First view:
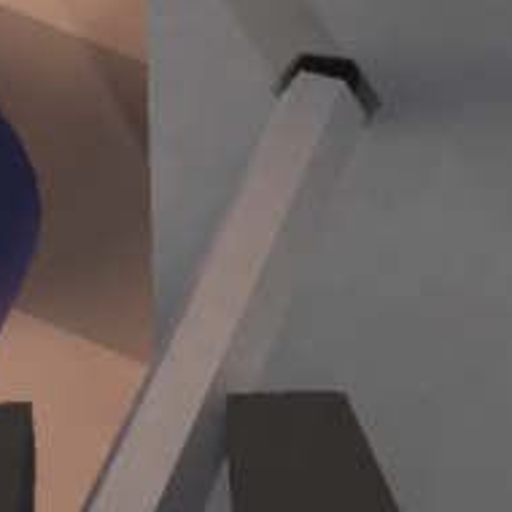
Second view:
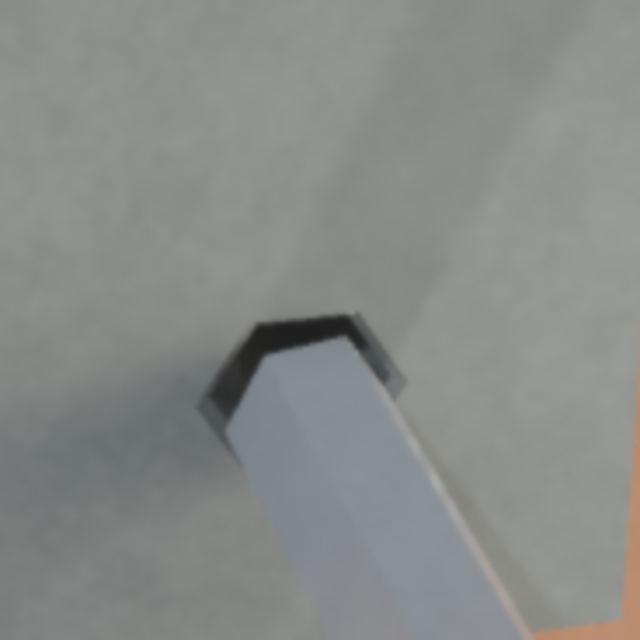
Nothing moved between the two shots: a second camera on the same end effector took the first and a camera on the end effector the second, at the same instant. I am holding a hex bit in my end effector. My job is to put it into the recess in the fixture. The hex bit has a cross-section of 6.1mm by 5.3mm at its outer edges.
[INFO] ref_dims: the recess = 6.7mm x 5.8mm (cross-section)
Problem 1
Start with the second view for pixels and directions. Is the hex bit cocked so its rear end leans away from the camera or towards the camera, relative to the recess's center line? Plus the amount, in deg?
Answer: 4° towards
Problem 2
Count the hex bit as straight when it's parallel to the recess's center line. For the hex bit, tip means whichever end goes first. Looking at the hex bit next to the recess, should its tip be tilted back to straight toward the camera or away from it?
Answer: Its tip should be tilted back toward the camera.
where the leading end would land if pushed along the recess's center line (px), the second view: (301, 393)
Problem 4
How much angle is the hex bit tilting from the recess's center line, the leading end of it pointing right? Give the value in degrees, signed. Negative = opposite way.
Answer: -11
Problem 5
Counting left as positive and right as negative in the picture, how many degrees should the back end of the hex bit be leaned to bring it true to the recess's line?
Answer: 11°
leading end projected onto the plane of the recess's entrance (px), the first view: (326, 96)
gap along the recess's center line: 0.6 mm
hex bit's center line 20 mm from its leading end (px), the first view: (222, 331)
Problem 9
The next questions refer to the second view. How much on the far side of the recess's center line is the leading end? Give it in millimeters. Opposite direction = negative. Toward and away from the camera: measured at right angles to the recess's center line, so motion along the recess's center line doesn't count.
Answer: 0.0
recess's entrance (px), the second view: (302, 394)
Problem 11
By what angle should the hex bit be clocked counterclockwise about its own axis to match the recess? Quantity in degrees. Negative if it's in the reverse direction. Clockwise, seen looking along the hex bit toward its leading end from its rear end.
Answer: -1
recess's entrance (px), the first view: (326, 95)
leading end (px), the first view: (325, 102)
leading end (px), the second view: (303, 404)
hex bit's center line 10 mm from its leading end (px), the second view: (393, 569)
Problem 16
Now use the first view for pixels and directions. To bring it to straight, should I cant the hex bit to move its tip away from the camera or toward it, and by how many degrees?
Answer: Tip away from the camera, 7°
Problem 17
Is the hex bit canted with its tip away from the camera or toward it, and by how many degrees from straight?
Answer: Tip toward the camera, 7°
